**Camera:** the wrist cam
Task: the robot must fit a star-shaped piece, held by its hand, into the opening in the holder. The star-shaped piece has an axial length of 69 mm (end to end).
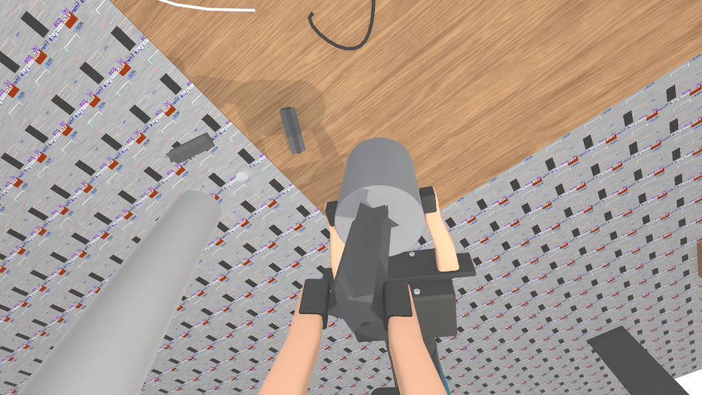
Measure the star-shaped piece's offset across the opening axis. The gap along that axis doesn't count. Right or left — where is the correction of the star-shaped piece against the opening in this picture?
Right
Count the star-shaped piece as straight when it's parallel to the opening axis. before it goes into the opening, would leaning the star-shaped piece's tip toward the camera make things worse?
no
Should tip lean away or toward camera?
toward
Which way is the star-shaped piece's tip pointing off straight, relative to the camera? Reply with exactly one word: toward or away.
away
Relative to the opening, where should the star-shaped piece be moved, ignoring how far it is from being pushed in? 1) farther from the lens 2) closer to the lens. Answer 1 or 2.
1
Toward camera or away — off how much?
14.6 mm toward the camera.
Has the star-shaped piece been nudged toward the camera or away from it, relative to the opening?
Toward it
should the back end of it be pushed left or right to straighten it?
right
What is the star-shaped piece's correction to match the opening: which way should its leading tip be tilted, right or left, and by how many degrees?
Left, 5 degrees
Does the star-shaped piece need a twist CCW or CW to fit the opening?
It needs an 11° twist CCW.
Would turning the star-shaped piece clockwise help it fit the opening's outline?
No.
